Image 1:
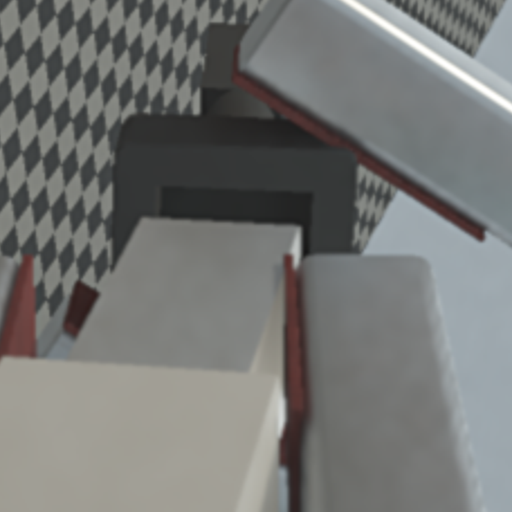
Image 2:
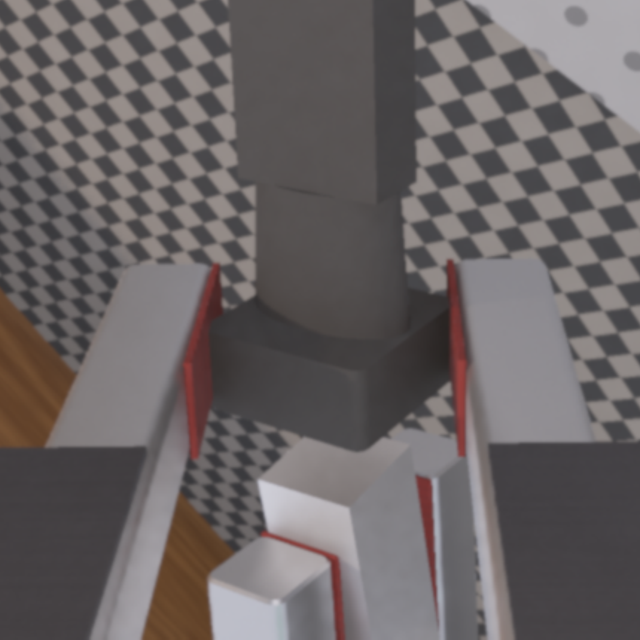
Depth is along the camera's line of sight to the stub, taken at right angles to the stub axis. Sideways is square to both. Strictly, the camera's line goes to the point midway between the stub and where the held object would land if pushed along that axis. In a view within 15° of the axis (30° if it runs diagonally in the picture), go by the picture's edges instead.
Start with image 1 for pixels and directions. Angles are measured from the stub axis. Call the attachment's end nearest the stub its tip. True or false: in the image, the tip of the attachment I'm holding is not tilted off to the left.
True
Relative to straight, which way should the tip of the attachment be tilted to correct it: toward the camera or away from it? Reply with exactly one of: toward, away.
away
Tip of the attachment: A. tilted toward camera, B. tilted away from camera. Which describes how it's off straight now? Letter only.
A
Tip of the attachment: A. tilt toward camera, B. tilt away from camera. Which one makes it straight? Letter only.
B
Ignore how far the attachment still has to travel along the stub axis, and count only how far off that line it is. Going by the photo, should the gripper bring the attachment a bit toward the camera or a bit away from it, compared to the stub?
A bit toward the camera, 1.6 mm.
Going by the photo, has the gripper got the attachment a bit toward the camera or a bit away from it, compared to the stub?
A bit away from the camera, 1.6 mm.
